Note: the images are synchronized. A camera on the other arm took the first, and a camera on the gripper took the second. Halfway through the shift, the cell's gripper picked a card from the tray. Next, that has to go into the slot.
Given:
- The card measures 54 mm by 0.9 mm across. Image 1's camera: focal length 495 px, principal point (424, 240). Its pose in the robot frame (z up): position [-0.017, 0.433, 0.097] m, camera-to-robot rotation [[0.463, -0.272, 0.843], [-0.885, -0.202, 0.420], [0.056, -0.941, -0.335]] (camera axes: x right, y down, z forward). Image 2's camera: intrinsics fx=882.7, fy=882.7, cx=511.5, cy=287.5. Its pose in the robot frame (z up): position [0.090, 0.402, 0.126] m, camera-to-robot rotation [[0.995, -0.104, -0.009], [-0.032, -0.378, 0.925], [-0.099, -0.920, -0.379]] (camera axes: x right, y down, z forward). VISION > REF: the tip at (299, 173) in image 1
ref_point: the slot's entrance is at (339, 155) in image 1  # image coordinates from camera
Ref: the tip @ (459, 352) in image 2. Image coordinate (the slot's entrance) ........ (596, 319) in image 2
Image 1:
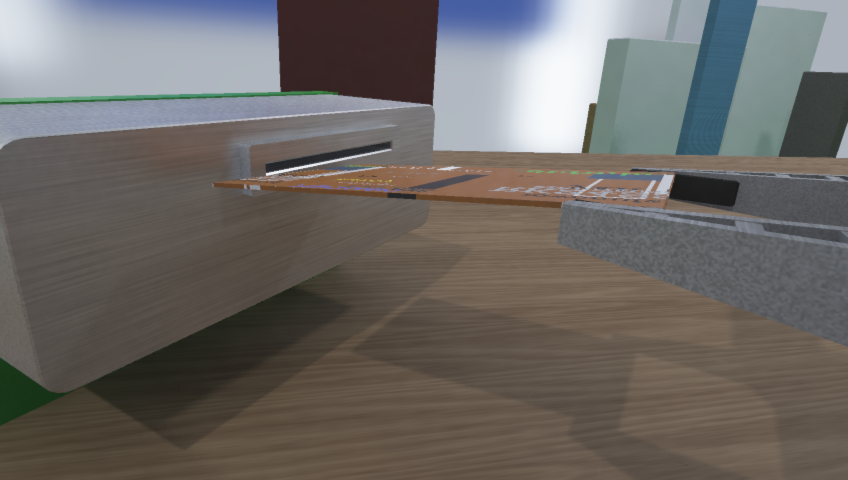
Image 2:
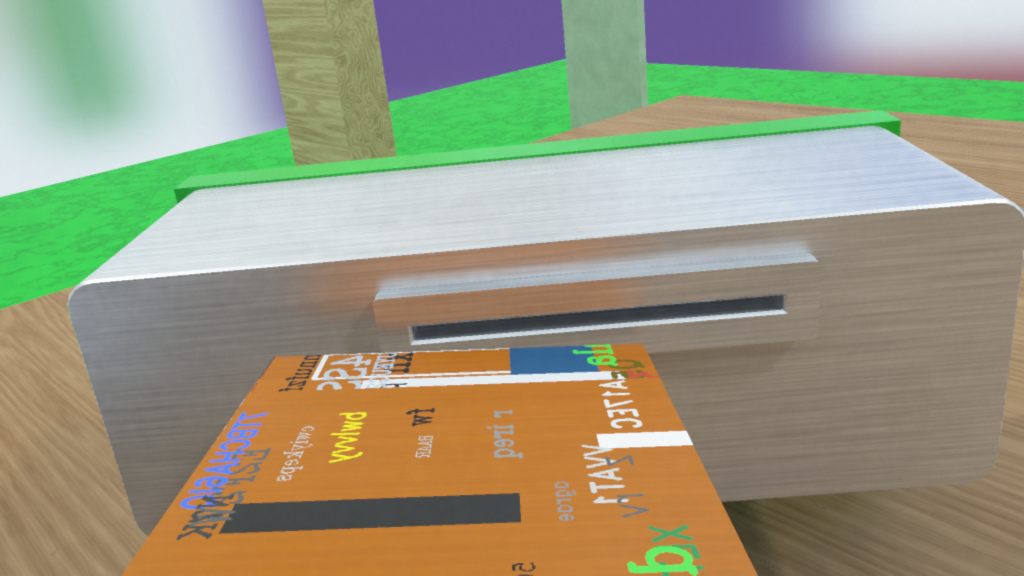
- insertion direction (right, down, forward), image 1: [-0.86, -0.21, 0.46]
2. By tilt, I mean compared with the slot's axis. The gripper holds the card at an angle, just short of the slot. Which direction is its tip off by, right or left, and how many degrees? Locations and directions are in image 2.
Left, 2.1 degrees
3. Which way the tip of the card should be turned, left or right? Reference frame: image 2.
It should be turned to the right.
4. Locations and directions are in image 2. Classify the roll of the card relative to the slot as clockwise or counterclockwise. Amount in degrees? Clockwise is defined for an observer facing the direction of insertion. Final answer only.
clockwise, 3.9 deg
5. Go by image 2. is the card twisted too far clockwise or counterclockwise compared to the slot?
clockwise
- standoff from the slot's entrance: 3.8 mm
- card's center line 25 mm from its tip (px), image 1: (381, 176)
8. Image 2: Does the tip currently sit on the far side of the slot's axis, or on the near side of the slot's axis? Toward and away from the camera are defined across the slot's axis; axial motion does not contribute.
far side
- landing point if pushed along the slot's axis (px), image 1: (288, 171)
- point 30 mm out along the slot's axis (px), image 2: (615, 425)
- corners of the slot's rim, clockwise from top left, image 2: (411, 327), (784, 296), (783, 310), (413, 342)
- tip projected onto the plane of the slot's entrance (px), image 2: (460, 341)
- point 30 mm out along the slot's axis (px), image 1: (427, 170)
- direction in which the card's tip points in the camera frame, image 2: [-0.02, -0.27, 0.96]
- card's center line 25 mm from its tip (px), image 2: (451, 423)
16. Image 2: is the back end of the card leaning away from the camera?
no
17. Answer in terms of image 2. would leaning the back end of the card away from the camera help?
yes
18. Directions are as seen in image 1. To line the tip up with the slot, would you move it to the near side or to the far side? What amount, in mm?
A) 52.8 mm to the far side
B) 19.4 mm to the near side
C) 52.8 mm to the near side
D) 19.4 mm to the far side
D
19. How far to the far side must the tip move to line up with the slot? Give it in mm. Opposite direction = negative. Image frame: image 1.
+19.4
